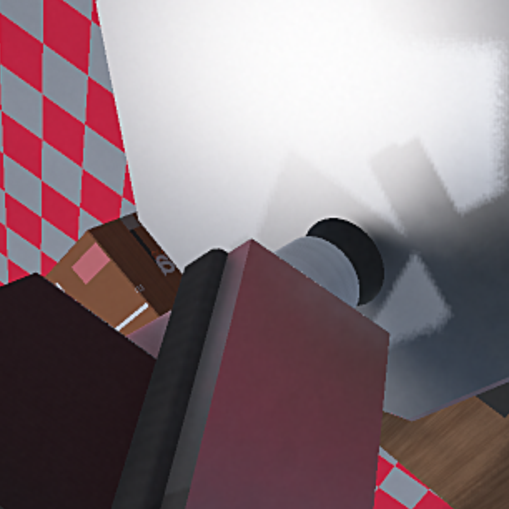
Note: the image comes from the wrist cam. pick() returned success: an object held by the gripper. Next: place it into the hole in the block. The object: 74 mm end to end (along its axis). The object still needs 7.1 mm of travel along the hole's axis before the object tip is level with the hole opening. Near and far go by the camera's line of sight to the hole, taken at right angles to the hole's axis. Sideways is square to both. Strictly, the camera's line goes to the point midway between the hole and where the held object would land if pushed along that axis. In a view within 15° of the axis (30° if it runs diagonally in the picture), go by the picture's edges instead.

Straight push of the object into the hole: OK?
Yes. It's lined up and straight, so guide it straight in.
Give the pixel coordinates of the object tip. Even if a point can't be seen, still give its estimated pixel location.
(324, 276)
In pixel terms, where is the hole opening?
(342, 263)
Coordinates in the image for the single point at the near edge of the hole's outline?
(373, 241)
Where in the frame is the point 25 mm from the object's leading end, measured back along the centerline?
(248, 331)
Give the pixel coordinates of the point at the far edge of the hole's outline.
(314, 283)
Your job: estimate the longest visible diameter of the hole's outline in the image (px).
95
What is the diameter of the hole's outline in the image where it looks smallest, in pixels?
72
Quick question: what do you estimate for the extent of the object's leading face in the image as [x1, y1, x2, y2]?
[295, 243, 355, 307]
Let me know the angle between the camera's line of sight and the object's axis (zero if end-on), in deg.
40
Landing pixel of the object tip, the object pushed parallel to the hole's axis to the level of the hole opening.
(342, 264)
